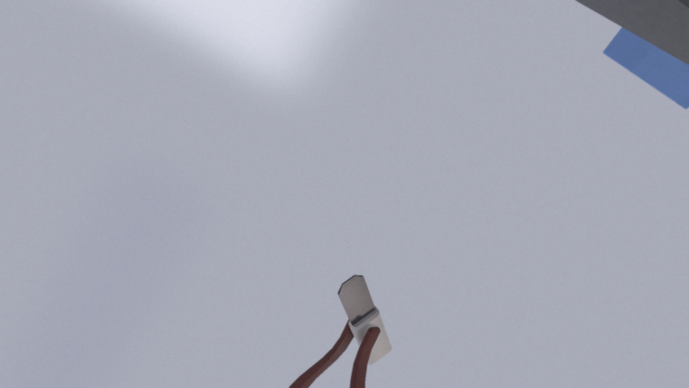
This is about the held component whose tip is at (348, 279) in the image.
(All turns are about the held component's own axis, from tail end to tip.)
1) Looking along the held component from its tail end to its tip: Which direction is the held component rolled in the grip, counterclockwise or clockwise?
counterclockwise
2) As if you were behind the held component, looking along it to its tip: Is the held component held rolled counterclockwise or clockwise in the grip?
counterclockwise
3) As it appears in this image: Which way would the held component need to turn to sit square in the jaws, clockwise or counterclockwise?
counterclockwise
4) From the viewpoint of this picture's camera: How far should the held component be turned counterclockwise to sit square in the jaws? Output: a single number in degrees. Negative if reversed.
18
